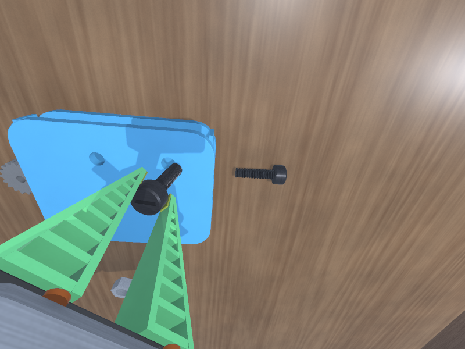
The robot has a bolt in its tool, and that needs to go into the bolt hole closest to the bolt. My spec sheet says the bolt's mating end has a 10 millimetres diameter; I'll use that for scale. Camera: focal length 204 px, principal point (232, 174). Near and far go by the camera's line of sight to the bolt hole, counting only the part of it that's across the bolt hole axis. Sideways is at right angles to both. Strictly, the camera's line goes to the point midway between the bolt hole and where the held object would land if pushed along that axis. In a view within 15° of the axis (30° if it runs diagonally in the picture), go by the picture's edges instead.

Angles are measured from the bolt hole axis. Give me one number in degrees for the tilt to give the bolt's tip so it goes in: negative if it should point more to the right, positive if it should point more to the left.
+10.1°
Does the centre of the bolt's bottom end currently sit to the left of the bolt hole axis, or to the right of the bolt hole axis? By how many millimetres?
Right, 7 mm
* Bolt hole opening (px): (168, 163)
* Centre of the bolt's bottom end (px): (176, 169)
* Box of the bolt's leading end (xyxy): [170, 163, 182, 174]
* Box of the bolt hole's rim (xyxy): [161, 157, 175, 170]
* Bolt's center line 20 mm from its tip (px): (165, 180)
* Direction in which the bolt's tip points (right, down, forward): [0.13, -0.42, 0.90]
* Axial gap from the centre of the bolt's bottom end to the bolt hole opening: 8 mm
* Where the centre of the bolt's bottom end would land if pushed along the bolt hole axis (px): (178, 164)
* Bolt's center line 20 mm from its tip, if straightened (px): (170, 182)
